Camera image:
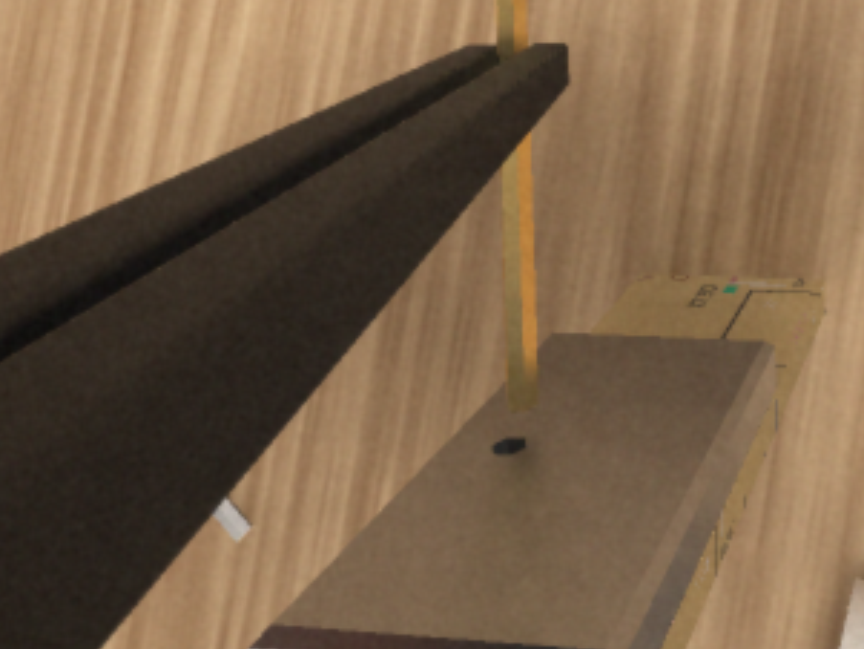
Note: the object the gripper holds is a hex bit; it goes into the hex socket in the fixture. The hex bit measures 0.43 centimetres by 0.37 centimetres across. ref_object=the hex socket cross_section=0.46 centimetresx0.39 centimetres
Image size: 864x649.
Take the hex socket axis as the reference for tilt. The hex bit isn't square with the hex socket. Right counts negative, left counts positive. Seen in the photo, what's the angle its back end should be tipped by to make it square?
-2°
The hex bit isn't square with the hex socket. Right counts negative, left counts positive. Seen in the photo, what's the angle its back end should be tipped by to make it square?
-2°
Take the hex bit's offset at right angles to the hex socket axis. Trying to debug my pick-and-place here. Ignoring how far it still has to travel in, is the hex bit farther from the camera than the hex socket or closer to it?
Farther
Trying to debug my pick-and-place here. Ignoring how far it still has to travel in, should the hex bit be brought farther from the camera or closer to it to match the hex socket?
Closer
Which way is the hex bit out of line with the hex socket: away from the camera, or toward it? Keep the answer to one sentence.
It is out of line away from the camera.
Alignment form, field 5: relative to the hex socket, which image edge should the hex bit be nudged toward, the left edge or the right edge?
Left edge
